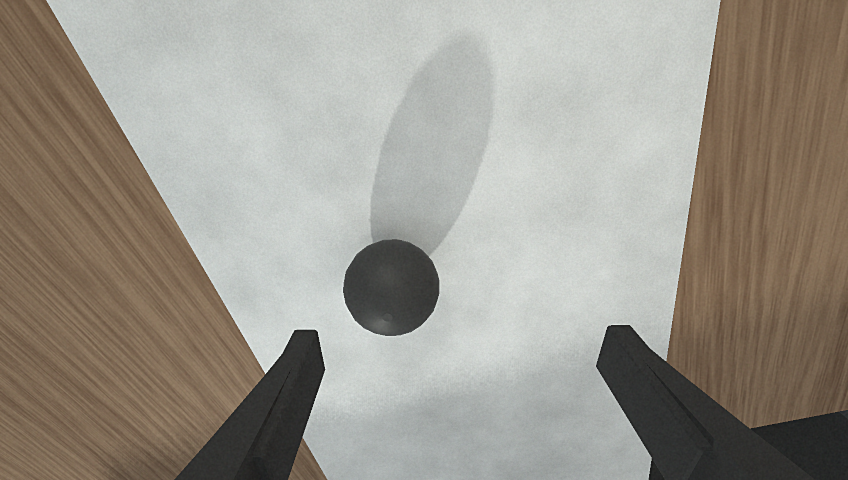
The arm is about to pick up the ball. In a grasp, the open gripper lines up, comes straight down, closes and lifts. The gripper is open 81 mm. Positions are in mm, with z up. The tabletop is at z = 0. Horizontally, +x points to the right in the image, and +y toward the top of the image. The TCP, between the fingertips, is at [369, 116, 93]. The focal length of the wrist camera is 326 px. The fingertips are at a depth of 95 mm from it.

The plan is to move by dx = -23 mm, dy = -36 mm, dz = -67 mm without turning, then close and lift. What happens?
It's held firmly, and lifts cleanly.

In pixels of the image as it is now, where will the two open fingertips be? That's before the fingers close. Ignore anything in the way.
[322, 307] and [476, 304]
